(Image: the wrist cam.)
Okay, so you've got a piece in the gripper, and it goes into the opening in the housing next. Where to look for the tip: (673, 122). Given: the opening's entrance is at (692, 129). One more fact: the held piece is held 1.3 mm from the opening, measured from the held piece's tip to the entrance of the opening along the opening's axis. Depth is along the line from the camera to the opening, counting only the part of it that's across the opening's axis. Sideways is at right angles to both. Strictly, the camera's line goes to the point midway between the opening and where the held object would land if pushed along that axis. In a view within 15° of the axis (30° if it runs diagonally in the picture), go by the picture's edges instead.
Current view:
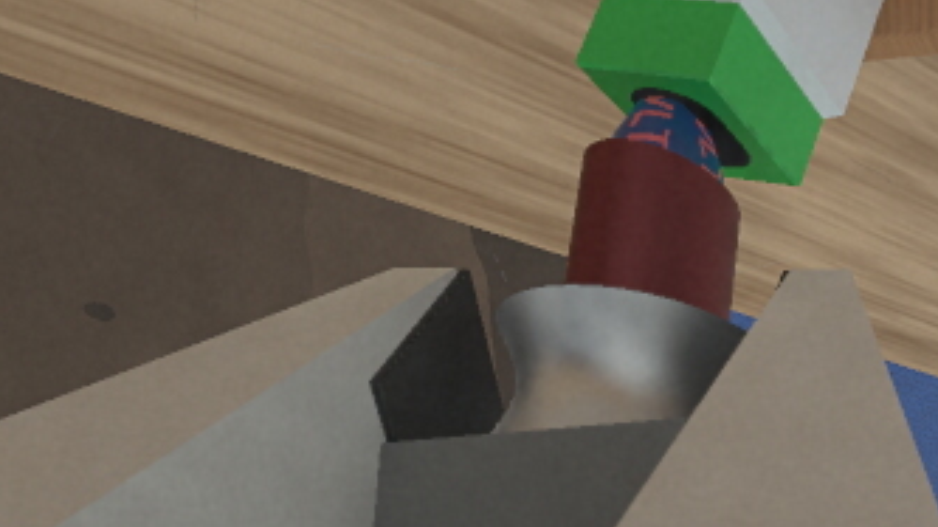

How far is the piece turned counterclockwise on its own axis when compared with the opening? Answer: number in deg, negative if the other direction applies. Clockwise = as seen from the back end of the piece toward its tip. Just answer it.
2
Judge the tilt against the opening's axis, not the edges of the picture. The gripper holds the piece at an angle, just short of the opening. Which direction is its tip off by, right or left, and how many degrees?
Left, 12 degrees
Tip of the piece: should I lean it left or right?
Right.
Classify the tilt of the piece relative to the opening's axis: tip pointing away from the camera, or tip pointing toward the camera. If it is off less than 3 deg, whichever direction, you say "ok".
away
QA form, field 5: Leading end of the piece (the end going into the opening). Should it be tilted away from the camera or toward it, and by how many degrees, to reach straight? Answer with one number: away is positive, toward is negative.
-8°
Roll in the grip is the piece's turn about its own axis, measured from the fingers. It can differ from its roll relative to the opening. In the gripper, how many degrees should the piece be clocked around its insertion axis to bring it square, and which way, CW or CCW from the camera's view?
15° CW
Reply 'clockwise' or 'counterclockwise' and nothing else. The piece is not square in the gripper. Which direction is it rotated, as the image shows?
counterclockwise
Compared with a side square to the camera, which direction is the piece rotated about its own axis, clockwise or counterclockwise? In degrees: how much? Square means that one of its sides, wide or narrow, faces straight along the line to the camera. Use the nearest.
counterclockwise, 33 deg
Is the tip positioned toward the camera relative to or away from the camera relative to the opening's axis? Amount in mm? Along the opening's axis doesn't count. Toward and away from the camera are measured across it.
toward, 3.2 mm
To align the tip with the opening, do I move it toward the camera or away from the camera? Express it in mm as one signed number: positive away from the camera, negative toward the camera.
3.2
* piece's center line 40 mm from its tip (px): (629, 475)
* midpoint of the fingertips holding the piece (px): (639, 343)
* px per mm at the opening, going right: 9.3
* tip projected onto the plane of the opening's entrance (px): (677, 112)
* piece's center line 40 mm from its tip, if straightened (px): (538, 467)
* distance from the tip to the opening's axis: 3.8 mm
